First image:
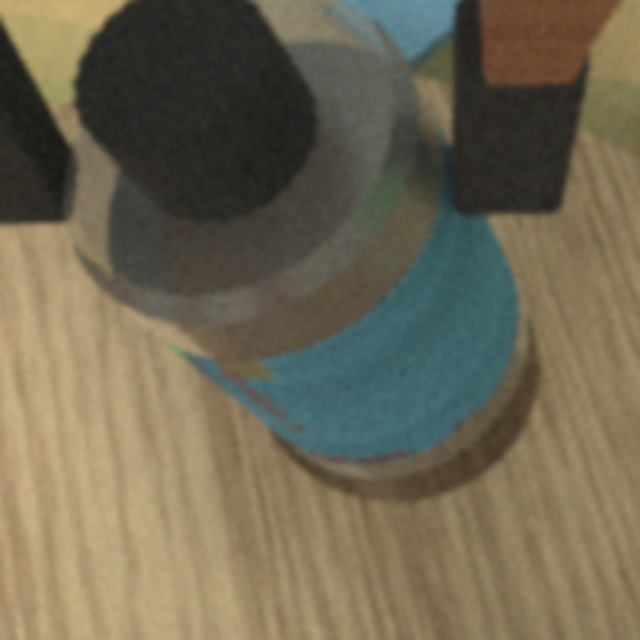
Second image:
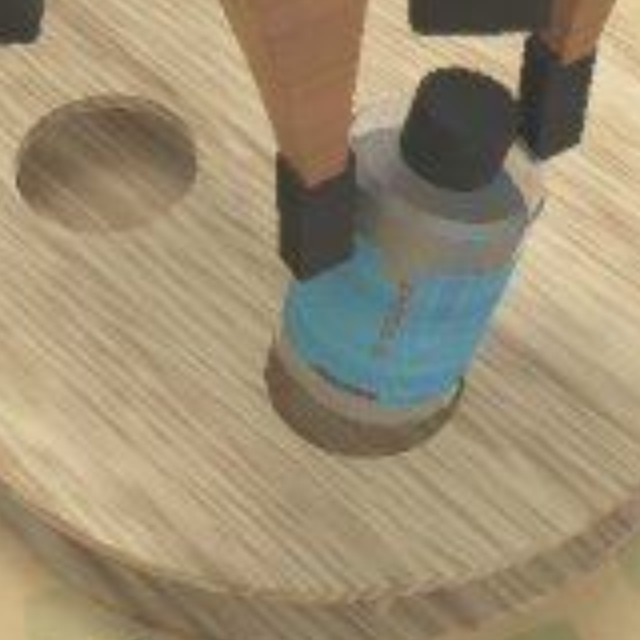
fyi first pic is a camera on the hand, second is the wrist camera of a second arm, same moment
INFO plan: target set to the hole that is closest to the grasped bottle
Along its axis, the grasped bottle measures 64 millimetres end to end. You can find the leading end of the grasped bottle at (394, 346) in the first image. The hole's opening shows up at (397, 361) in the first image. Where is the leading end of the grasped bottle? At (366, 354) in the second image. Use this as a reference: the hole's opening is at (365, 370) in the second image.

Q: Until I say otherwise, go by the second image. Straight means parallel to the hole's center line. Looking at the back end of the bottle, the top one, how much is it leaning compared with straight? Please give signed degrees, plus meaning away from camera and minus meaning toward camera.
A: +8°
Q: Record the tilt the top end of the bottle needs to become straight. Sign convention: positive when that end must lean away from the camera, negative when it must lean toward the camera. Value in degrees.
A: -8°
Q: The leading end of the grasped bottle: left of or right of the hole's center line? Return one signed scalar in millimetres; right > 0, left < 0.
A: 0.1
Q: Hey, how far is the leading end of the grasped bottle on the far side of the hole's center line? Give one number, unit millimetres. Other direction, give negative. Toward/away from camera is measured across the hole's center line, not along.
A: 0.1
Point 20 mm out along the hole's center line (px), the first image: (391, 300)
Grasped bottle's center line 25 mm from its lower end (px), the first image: (328, 264)
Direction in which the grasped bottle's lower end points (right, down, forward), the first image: [0.27, 0.42, 0.87]
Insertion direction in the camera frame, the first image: [0.01, 0.42, 0.91]
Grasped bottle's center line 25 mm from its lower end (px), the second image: (403, 264)
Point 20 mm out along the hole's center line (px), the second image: (368, 309)
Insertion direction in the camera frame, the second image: [-0.07, 0.66, 0.75]
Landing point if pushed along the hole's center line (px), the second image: (365, 369)
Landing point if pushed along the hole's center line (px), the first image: (396, 361)
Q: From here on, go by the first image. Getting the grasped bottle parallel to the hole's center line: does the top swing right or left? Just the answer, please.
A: Right
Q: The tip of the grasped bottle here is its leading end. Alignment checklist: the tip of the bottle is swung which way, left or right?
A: right
